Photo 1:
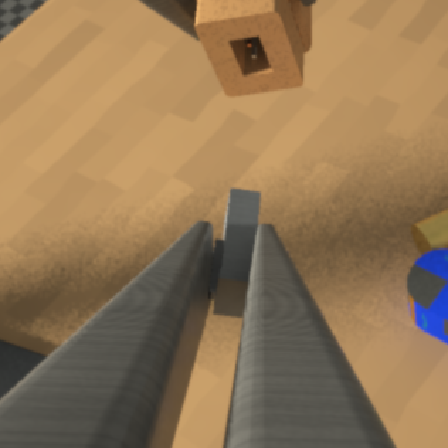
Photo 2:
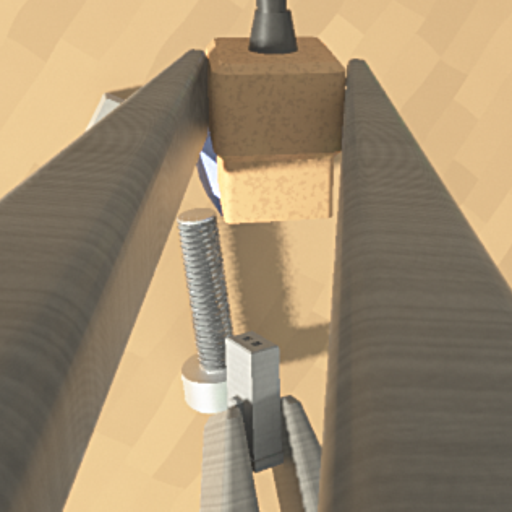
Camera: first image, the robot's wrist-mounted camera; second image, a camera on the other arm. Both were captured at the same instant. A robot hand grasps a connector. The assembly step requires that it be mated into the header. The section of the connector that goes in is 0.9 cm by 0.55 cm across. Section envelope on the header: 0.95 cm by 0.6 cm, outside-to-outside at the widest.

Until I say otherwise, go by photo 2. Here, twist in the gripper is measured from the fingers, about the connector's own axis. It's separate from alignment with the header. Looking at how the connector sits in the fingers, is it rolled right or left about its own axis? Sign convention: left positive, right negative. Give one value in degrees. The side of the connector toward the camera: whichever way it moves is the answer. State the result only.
-8
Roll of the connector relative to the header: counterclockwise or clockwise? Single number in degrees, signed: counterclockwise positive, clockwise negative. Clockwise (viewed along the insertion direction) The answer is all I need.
-24
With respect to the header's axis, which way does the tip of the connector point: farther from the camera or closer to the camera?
farther
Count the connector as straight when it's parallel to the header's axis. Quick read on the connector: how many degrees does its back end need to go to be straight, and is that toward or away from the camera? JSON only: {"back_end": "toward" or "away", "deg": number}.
{"back_end": "away", "deg": 6}
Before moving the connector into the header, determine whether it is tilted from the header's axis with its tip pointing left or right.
left
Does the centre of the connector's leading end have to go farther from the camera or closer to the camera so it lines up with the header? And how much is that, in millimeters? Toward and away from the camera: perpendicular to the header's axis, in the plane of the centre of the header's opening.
8 mm closer
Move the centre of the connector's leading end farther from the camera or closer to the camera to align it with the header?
closer
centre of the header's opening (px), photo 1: (251, 56)
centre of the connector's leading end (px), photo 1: (242, 205)
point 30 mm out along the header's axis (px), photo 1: (242, 180)
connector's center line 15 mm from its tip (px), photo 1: (236, 269)
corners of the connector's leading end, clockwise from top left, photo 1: (230, 186), (261, 190), (254, 223), (225, 218)
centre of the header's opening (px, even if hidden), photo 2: (272, 198)
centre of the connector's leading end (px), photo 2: (251, 341)
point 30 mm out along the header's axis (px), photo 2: (272, 368)
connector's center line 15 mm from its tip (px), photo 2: (254, 422)
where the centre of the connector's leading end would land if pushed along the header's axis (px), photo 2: (251, 182)
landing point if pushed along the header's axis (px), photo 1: (250, 88)
